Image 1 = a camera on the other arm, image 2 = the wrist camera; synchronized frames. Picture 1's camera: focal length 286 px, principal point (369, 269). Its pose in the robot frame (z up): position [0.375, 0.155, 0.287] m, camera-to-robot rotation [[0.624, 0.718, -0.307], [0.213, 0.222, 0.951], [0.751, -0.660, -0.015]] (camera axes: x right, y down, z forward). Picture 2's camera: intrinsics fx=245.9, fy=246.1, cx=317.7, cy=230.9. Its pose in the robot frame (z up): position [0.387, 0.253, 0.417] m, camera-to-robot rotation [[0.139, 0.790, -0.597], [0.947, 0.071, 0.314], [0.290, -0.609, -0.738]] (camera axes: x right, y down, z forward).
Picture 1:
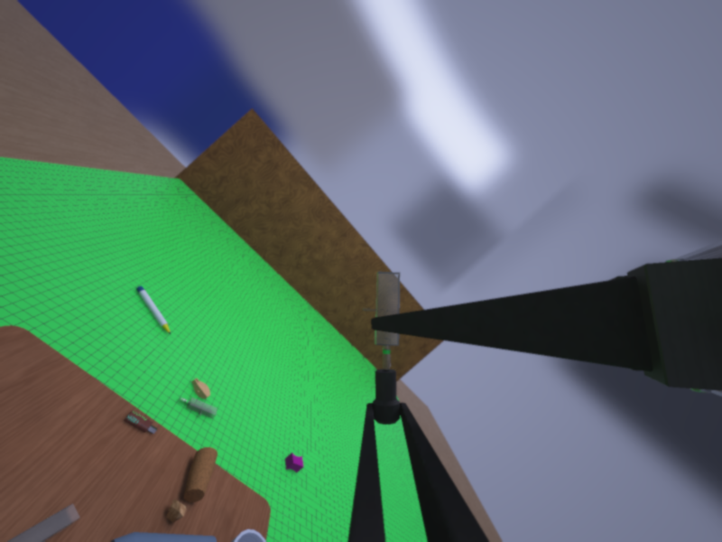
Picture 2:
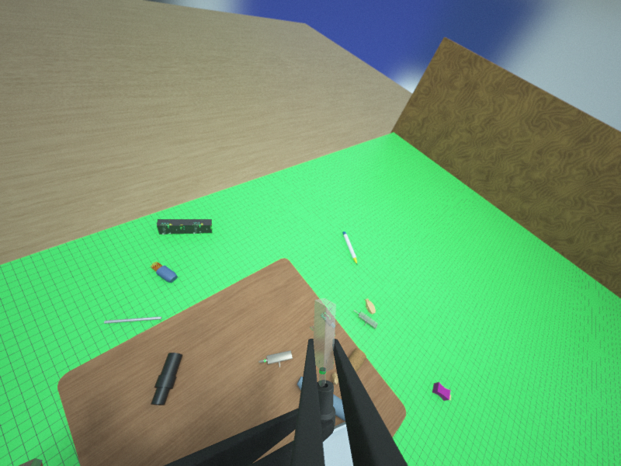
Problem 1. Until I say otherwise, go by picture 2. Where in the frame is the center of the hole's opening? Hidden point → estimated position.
(324, 385)
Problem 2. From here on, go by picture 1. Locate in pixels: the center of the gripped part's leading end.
(386, 370)
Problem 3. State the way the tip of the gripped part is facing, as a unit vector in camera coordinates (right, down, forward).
[-0.03, 0.99, -0.16]
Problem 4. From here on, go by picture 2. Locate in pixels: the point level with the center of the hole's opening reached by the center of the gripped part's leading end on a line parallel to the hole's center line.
(321, 386)
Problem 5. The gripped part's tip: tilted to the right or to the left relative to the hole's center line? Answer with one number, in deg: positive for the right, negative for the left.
-0.5
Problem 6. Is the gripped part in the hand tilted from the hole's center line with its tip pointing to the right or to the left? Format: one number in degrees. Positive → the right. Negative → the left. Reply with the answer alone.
-0.5
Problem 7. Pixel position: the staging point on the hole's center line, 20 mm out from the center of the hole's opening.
(325, 351)
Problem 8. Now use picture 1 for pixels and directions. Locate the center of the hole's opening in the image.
(385, 370)
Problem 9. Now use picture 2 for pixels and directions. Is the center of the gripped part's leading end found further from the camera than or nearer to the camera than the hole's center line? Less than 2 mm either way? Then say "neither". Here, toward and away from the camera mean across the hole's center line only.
neither
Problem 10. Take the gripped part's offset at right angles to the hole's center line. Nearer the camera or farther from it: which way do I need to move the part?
Farther from it.
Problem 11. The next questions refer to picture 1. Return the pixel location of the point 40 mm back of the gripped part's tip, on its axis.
(387, 291)
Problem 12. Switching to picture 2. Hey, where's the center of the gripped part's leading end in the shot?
(322, 385)
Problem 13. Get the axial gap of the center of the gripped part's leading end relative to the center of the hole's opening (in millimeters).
0.6 mm
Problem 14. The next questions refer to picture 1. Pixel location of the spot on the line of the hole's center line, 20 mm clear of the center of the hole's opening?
(384, 330)
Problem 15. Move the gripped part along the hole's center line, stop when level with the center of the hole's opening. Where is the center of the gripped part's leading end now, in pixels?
(386, 371)
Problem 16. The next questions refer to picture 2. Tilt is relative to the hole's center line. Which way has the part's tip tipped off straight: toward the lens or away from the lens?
Away from the lens, by 2.6°.
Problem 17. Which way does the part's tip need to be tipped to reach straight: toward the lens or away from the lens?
Toward the lens, by 2.6°.
